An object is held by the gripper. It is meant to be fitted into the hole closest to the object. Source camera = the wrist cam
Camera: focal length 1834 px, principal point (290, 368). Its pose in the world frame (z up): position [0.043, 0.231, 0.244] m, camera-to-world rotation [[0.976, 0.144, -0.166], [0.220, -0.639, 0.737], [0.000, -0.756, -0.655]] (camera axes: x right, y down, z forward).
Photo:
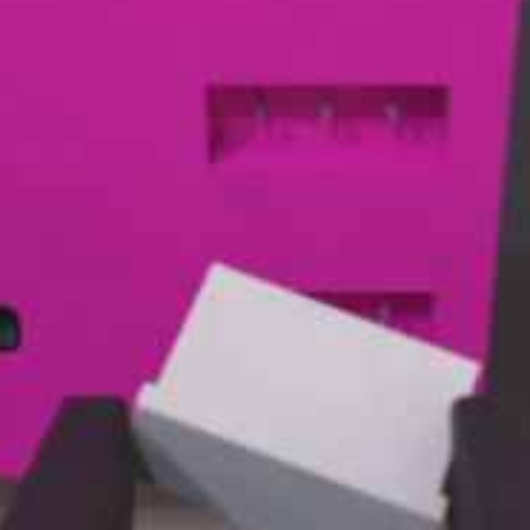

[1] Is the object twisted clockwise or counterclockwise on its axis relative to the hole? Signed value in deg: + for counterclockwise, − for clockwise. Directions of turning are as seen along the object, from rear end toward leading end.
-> -13
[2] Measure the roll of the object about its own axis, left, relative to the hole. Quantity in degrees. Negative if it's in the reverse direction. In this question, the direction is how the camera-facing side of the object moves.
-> -13
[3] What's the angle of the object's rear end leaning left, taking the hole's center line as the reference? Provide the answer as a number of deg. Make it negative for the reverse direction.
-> 18
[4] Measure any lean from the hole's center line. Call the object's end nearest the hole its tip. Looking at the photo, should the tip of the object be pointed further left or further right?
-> It should be pointed further left.
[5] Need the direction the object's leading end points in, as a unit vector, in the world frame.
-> [0.09, 0.98, 0.17]
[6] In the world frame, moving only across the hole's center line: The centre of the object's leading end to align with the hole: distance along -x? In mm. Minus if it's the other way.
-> 0.1
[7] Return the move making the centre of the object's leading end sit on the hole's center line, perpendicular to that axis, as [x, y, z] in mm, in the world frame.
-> [-0.1, 0.0, -1.9]
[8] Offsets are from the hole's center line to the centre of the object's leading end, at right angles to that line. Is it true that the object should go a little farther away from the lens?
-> Yes
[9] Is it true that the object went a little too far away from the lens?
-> No
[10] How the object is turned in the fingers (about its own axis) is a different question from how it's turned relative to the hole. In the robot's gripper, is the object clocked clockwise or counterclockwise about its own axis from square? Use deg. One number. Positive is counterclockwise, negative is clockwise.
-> -12
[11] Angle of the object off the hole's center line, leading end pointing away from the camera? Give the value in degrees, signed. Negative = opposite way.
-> -9
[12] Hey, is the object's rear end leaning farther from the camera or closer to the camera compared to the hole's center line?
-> farther
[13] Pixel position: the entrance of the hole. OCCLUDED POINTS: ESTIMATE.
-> (327, 128)
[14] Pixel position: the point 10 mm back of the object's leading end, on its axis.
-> (295, 445)
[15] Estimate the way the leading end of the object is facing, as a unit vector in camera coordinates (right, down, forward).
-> [0.30, -0.74, 0.60]
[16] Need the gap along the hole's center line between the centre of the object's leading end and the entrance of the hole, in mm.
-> 32.2 mm
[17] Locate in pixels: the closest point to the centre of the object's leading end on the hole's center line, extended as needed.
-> (333, 363)
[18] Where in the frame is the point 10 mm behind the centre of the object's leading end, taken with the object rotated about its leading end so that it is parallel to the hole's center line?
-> (338, 434)
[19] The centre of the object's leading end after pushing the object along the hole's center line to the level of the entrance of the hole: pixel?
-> (328, 110)
